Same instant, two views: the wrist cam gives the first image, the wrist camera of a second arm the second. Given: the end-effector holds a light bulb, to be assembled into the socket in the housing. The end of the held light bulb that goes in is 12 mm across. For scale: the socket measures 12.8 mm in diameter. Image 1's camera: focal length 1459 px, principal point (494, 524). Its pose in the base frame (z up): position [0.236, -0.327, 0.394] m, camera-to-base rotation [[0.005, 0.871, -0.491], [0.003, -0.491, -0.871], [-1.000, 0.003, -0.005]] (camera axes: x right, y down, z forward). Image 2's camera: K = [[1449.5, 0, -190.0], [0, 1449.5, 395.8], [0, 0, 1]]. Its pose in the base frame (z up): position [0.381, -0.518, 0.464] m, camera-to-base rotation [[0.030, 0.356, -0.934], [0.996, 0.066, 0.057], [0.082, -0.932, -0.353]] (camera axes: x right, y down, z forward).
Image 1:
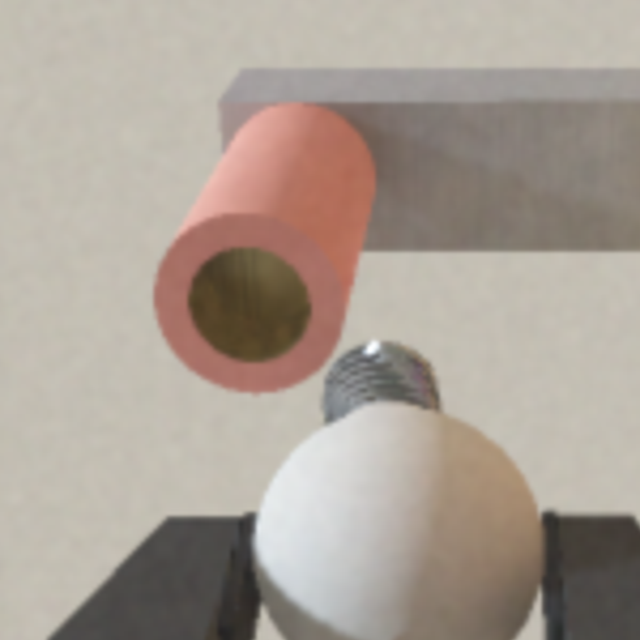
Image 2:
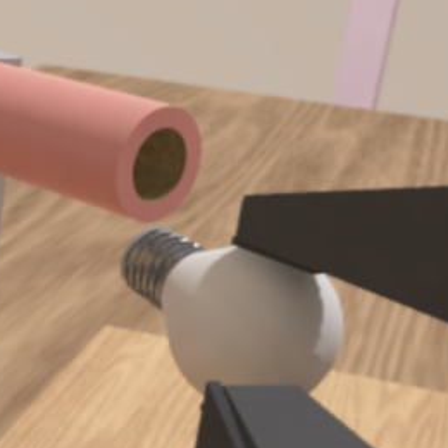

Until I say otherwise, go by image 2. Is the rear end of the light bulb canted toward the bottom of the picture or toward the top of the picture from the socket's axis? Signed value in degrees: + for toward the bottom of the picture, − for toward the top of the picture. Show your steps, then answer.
Leading end at (148, 257)
30 mm back along its center line: (266, 336)
If it were straight, that would be at (294, 310)
The difference has a component of 32.4 px toward the bottom of the picture
At about 6.77 px/mm, that's 32.4 / 6.77 = 4.8 mm
Its rear end leans asin(4.8 / 30) = 9° that way, so its leading end points toward the top of the picture
Final answer: +9
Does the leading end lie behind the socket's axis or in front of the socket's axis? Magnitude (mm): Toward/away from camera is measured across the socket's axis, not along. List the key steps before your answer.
Image 2: leading end at (148, 257), socket at (159, 165)
Image 1: leading end at (379, 388), socket at (249, 305)
Let g be the gap along the axis, d the offset away from image 2's camera, and s the offset downward in image 2
s ≈ 15.0 mm
In image 2 it looks 3.1 mm out along the axis: 0.75 g + 0.66 d - 0.03 s = 3.1
In image 1 it looks 2.6 mm out along the axis: 0.38 g - 0.92 d - 0.14 s = 2.6
Solving: g = 6.8 mm, d = -2.3 mm
Final answer: In front, 2.3 mm
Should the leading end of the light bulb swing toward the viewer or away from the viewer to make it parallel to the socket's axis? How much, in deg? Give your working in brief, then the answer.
If it were straight, the light bulb would be seen about 50° from end-on
It's seen about 44° from end-on
Its rear end leans 50 - 44 = 6° toward the viewer, so its leading end points away from the viewer
Final answer: Toward, 6 degrees
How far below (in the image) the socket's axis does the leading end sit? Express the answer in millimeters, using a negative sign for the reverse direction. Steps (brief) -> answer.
Leading end at (148, 257), socket at (159, 165)
Gap along the axis ≈ 6.7 mm
Pushed straight in, it lands at (119, 247)
Its miss has a component of 90.4 px toward the bottom of the picture
Scale that way ≈ 6.05 px/mm
Offset = 90.4 / 6.05 = 14.9 mm
Final answer: +14.9
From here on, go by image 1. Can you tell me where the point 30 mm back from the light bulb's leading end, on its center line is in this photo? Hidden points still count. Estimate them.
(403, 573)
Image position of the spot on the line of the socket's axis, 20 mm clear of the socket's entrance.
(219, 381)
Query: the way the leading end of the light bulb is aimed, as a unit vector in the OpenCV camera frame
[-0.13, -0.60, 0.79]
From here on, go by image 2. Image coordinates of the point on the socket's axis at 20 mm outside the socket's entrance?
(253, 192)
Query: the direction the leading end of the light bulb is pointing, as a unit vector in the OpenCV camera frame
[-0.41, -0.47, 0.79]
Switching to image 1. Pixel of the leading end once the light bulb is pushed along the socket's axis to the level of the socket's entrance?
(383, 363)
